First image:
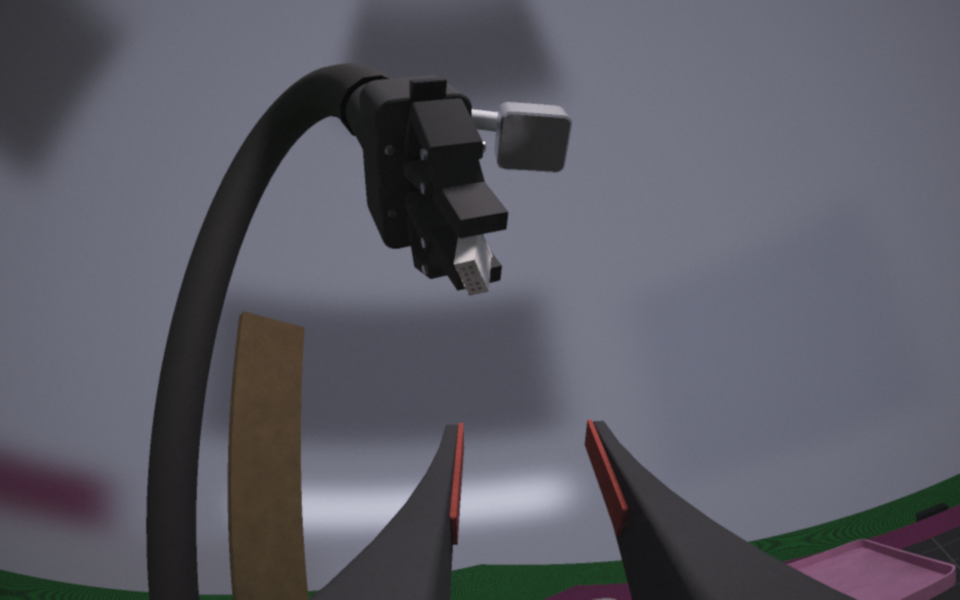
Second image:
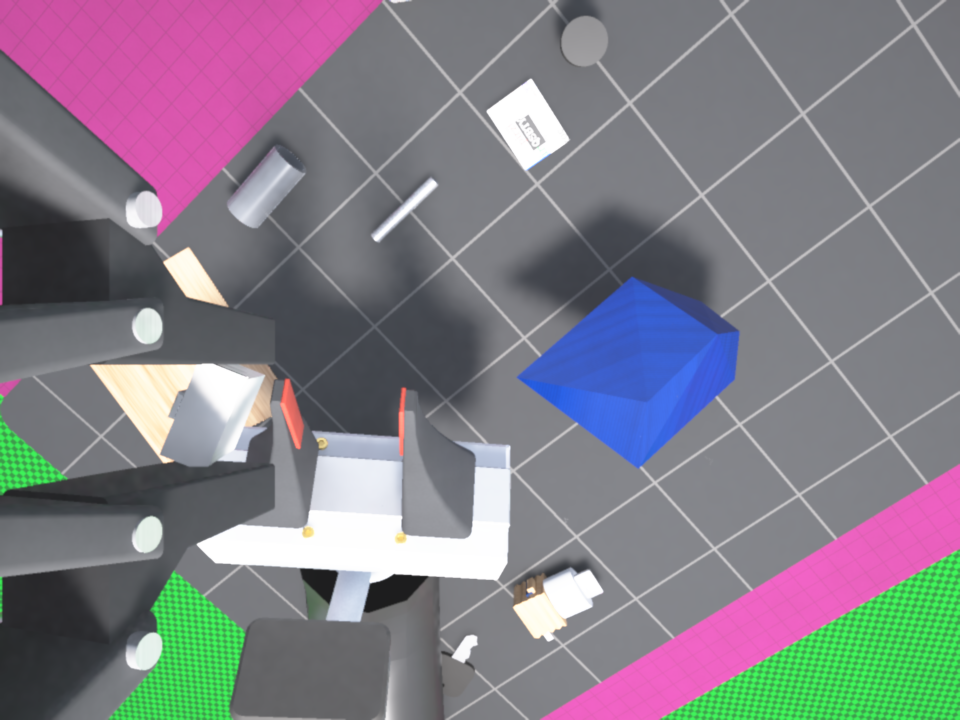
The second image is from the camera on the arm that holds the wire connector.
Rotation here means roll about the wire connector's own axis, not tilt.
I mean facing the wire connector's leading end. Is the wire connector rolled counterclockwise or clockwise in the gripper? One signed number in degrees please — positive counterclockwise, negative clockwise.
22
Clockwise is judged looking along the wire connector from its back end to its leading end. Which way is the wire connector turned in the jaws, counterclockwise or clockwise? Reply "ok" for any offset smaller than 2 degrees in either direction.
Clockwise
